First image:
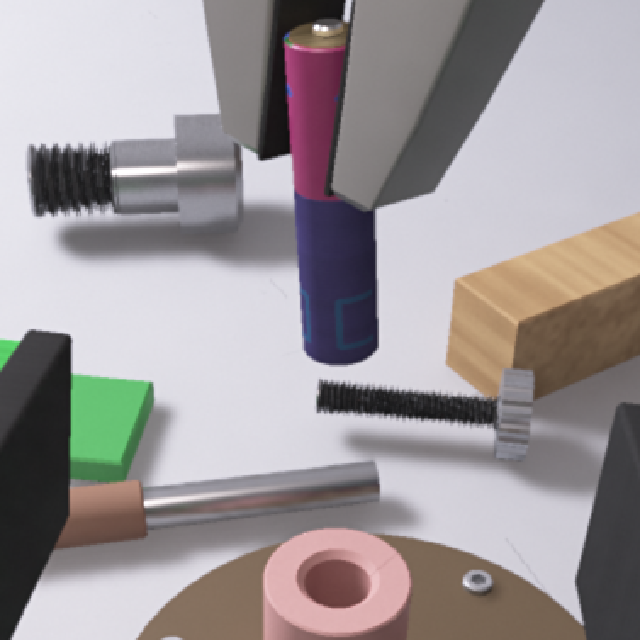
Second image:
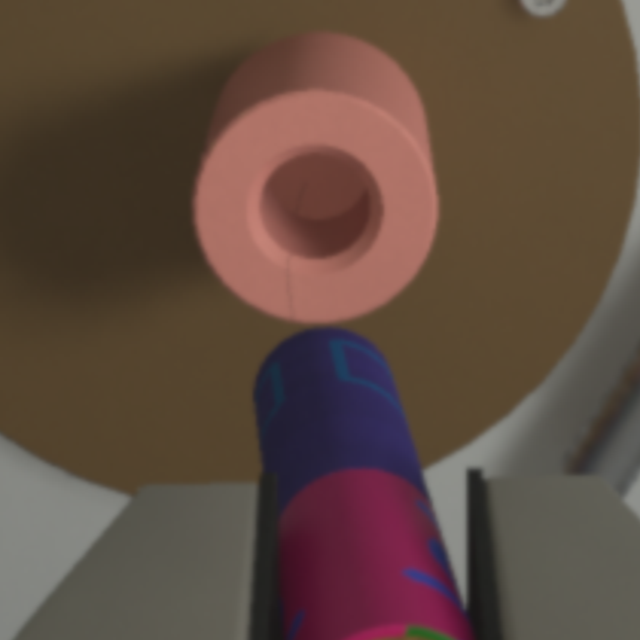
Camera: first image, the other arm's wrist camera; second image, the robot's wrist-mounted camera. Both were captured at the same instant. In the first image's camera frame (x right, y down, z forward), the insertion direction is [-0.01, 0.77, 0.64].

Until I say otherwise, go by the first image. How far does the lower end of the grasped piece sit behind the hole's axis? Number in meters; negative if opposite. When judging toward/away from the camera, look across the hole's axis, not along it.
0.0010

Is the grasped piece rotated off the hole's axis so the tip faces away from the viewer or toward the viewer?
toward

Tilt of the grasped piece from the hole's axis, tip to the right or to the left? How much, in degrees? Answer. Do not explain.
right, 4°

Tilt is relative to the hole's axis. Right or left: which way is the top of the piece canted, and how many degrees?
Left, 4 degrees
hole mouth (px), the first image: [337, 578]
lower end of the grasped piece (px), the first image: [340, 347]
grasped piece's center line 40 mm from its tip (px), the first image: [329, 66]
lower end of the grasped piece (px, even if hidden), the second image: [323, 390]
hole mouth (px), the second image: [314, 210]
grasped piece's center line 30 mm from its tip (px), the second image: [366, 587]
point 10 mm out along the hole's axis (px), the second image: [312, 243]
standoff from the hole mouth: 0.0447 m
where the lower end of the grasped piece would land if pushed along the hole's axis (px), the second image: [330, 210]
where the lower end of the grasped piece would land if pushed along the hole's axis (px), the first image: [331, 573]
